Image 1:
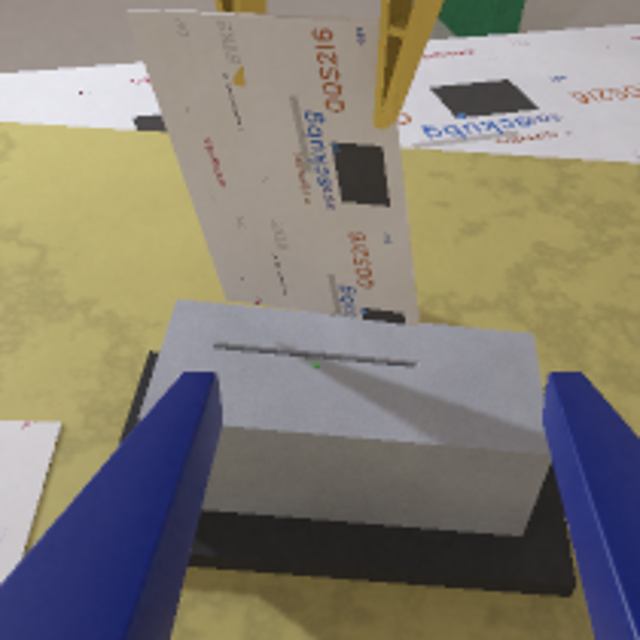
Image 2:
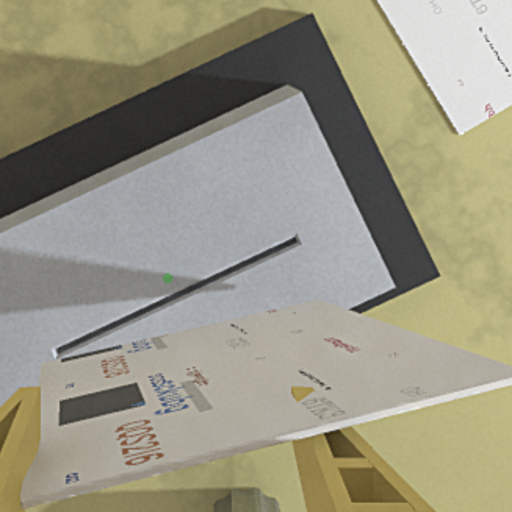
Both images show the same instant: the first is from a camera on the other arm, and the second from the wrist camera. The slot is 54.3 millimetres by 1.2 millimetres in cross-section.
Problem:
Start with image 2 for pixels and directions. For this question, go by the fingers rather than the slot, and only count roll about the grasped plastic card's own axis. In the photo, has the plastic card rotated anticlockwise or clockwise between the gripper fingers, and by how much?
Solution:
It has rotated 11° anticlockwise between the fingers.

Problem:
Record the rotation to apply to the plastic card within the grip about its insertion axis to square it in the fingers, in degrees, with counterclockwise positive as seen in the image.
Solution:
-11°

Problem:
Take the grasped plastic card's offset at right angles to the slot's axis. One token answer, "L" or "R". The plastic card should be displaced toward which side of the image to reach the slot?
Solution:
L

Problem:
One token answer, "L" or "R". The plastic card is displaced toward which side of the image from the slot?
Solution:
R

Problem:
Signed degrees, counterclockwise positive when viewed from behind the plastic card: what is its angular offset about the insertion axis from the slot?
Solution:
-14

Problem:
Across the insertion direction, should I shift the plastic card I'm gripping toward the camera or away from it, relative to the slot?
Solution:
I should shift it toward the camera.

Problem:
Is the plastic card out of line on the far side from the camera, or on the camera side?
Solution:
On the far side from the camera, 3.3 mm.

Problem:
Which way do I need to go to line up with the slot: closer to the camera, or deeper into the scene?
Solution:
Closer to the camera.

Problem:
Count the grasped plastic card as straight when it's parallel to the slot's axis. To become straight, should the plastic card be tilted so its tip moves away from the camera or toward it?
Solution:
It should be tilted so its tip moves toward the camera.

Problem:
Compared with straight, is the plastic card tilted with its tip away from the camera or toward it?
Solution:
It's tilted with its tip away from the camera.

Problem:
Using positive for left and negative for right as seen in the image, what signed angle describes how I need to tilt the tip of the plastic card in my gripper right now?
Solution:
-7°

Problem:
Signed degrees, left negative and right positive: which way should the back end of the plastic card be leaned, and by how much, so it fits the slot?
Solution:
-7°

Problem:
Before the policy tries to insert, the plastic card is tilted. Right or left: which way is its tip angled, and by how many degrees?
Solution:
Left, 7 degrees
